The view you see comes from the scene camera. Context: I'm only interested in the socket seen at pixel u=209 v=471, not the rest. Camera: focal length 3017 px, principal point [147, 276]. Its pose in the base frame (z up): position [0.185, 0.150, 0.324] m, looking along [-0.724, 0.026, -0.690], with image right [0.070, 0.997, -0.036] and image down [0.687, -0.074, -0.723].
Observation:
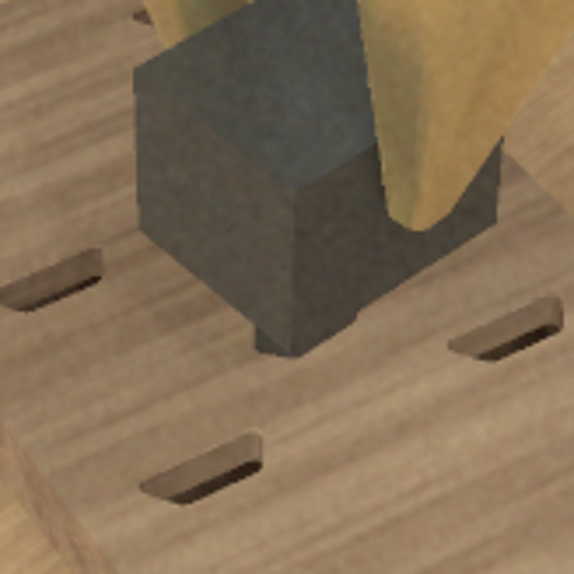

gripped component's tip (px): [314, 330]
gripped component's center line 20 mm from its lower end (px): [317, 223]
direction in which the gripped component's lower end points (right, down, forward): [0.02, 0.71, 0.71]
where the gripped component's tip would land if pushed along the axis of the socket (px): [313, 430]
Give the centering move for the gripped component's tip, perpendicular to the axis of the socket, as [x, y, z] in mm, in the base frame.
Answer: [6.2, -15.0, 0.0]
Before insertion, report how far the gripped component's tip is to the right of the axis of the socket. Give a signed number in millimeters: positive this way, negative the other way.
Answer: 14.4
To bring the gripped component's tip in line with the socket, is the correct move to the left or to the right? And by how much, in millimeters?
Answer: 14.4 mm left
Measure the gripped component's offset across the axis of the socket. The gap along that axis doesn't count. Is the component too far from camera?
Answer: Yes
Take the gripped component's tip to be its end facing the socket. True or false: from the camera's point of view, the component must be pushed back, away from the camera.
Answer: False
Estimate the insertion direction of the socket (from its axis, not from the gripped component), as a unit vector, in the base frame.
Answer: [0.00, 0.00, -1.00]
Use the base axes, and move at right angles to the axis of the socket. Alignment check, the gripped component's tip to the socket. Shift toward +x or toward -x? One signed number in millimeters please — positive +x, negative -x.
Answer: 6.2
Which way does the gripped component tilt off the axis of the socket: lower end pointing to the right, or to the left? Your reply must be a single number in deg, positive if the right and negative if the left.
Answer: -0.9
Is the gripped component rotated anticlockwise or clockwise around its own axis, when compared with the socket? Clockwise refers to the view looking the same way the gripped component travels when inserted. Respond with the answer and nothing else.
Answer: anticlockwise
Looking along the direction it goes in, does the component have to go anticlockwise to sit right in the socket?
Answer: No
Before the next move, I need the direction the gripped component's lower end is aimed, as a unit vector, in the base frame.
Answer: [-0.02, -0.01, -1.00]
